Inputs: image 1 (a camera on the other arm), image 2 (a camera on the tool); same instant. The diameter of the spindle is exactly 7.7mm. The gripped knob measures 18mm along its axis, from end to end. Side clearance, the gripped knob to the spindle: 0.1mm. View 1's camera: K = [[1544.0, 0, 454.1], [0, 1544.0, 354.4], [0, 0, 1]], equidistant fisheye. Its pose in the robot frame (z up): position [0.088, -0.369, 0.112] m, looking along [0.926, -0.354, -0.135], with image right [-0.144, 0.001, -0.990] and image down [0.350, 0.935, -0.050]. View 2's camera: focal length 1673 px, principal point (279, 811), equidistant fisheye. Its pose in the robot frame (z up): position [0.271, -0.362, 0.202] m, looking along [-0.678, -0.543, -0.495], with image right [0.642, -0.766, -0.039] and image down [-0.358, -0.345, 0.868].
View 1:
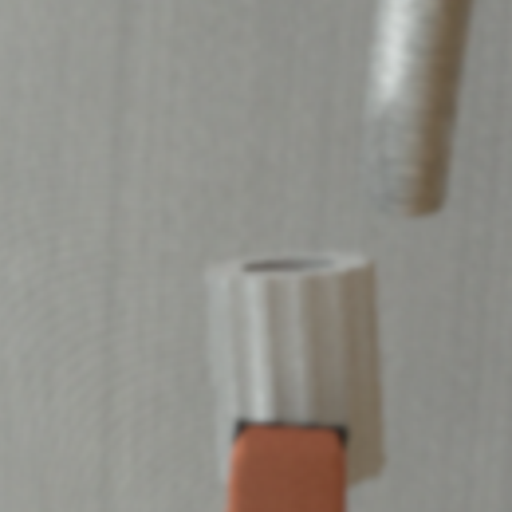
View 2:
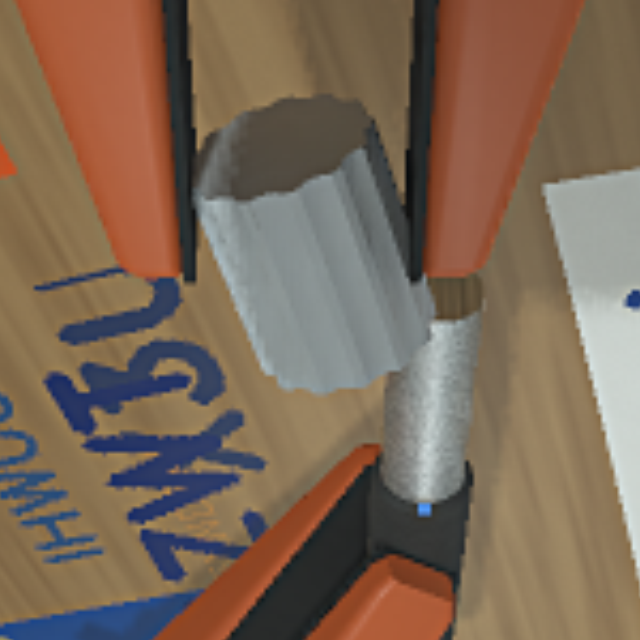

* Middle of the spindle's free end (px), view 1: (400, 197)
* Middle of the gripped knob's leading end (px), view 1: (289, 264)
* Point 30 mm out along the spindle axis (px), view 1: (364, 489)
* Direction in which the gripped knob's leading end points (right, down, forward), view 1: [-0.04, -0.98, -0.20]
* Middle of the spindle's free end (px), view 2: (437, 290)
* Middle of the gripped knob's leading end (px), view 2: (347, 335)
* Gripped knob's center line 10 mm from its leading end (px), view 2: (308, 230)
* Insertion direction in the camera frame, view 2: [0.01, 0.48, 0.88]
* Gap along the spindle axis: 4 mm
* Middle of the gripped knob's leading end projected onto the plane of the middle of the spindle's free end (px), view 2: (346, 368)
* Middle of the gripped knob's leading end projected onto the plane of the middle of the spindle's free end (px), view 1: (293, 223)

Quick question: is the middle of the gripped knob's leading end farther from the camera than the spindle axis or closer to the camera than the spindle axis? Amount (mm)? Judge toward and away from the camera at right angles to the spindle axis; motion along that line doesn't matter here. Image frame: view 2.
10 mm closer

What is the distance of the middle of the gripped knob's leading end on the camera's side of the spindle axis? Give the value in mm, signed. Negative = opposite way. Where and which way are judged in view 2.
10

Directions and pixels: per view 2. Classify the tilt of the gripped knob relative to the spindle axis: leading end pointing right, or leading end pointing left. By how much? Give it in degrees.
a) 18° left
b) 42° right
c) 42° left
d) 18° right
d

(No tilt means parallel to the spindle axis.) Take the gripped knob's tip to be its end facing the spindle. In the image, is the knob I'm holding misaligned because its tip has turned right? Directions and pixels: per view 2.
Yes

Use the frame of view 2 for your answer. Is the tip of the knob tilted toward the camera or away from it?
toward

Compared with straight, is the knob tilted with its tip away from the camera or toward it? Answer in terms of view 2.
It's tilted with its tip toward the camera.

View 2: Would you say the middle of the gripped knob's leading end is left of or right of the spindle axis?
Left
